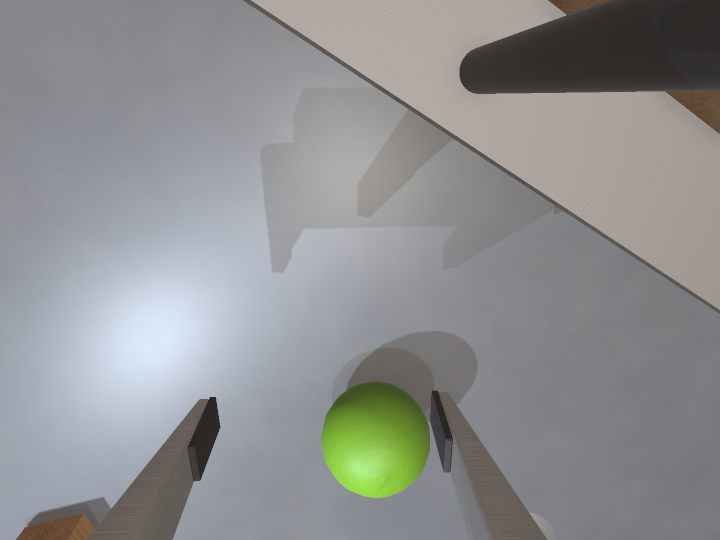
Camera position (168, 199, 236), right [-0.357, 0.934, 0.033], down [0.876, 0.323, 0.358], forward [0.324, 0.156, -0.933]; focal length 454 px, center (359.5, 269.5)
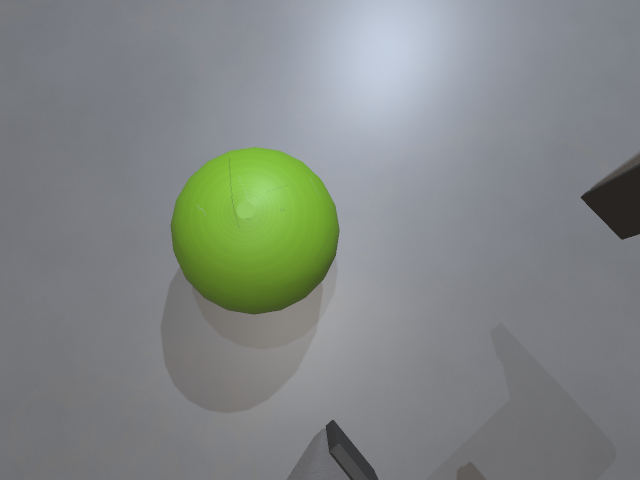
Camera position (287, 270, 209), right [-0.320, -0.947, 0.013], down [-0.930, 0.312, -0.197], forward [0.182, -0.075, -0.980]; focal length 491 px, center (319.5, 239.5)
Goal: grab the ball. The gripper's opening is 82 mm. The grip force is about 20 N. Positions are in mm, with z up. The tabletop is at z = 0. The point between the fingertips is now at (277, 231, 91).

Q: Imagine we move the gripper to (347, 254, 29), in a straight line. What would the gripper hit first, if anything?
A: The ball

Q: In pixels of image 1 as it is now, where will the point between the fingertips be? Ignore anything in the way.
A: (326, 446)

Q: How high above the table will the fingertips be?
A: 29 mm

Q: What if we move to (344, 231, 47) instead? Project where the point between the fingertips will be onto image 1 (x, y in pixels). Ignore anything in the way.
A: (285, 454)

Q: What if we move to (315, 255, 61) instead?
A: (348, 445)

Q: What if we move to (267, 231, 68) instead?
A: (334, 356)

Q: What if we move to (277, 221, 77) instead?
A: (303, 380)

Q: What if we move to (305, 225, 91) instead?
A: (288, 459)

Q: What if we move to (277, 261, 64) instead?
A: (391, 389)

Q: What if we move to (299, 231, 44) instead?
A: (314, 382)
